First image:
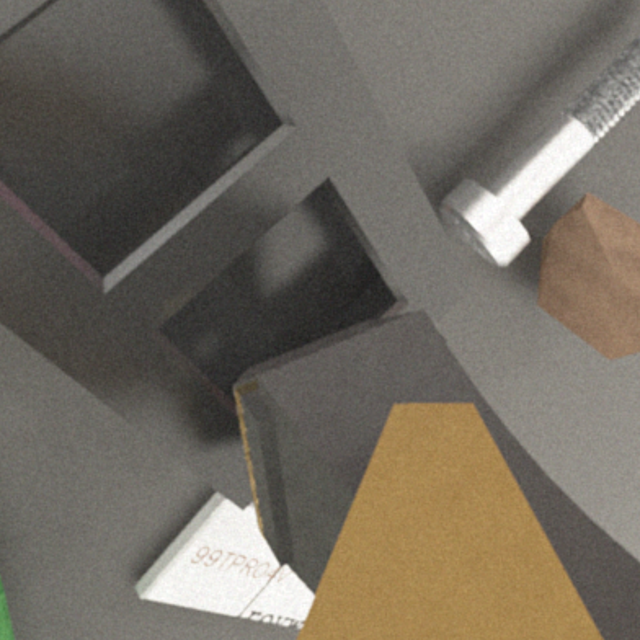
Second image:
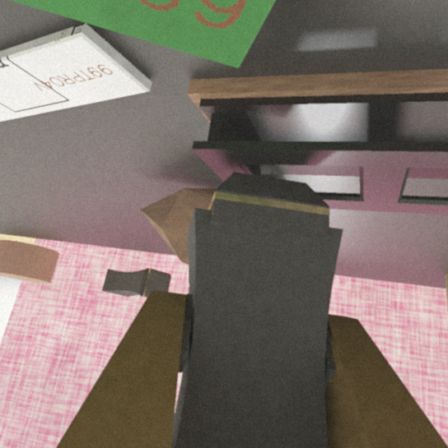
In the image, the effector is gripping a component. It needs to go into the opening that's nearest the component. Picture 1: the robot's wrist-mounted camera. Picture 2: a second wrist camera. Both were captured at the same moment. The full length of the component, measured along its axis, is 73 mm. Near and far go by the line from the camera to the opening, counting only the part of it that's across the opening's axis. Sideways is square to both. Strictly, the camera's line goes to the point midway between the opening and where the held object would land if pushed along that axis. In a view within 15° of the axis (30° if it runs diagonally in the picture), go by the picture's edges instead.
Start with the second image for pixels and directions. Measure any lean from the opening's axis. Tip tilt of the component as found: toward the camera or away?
As found, the tip is tilted 5° away from the camera.

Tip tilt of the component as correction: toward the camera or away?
As correction, the tip should be tilted 5° toward the camera.

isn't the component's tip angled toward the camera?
no

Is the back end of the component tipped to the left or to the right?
right

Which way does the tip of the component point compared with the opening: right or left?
Left

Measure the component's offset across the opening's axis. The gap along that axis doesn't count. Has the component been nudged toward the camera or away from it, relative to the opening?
Toward it

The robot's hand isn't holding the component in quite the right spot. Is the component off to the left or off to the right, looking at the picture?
It's off to the left.

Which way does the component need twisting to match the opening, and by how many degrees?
Counterclockwise, 25°

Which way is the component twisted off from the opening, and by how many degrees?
Clockwise, 25°

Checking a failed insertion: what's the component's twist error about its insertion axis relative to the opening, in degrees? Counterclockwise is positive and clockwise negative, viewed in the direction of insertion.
-25°
